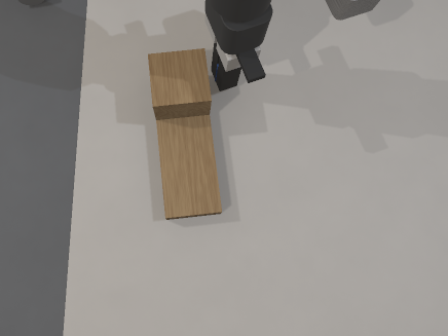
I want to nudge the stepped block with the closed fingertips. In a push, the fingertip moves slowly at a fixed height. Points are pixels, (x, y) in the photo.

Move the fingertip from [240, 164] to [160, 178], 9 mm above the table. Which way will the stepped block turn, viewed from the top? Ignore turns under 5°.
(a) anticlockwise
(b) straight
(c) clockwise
c

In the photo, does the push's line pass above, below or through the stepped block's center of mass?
Below it

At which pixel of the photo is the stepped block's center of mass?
[183, 118]

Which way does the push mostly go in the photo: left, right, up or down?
left
